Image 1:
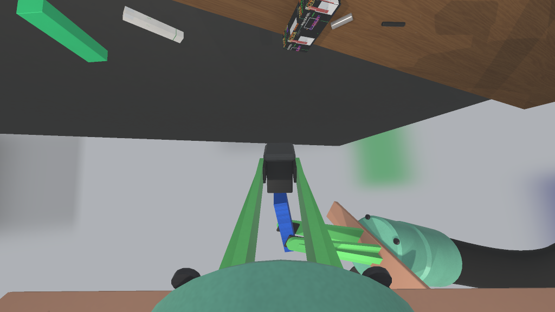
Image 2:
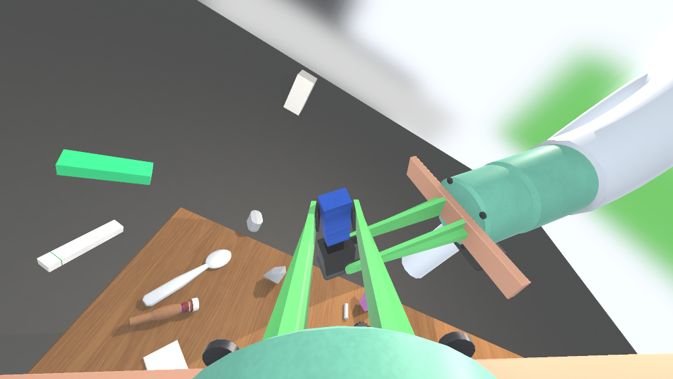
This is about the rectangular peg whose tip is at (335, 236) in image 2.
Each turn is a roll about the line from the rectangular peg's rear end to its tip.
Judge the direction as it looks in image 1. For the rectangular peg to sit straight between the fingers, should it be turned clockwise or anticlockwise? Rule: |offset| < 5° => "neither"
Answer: Anticlockwise
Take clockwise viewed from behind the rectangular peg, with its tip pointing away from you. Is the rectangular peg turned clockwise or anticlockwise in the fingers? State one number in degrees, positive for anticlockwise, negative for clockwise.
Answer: 19
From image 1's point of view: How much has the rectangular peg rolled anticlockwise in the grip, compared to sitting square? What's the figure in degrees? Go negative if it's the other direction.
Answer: -19
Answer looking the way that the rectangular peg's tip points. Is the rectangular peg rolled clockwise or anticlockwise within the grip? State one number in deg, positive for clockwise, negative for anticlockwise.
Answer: -19
